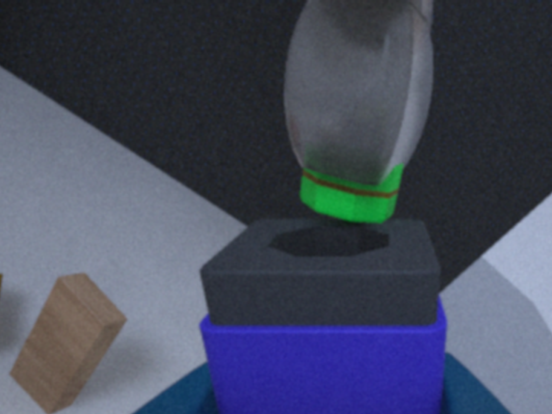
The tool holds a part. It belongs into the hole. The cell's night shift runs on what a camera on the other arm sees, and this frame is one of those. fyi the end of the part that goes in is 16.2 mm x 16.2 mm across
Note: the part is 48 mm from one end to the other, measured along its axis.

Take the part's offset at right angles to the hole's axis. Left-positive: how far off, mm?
-3.1 mm
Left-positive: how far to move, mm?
3.1 mm
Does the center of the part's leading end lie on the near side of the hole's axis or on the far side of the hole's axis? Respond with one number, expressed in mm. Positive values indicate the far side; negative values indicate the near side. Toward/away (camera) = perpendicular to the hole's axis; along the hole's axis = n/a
+15.5
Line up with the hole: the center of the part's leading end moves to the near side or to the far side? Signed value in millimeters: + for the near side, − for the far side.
+15.5
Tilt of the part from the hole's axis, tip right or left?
Left
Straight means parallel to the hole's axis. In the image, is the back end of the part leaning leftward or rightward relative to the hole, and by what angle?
Rightward, 12°
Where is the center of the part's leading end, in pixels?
(347, 209)
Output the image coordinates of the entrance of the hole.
(330, 239)
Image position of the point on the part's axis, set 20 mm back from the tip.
(366, 86)
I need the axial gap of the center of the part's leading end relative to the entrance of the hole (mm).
1.8
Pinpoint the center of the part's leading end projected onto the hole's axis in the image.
(329, 228)
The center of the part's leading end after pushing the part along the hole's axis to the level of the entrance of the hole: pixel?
(347, 219)
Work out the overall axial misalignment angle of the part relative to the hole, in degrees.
12
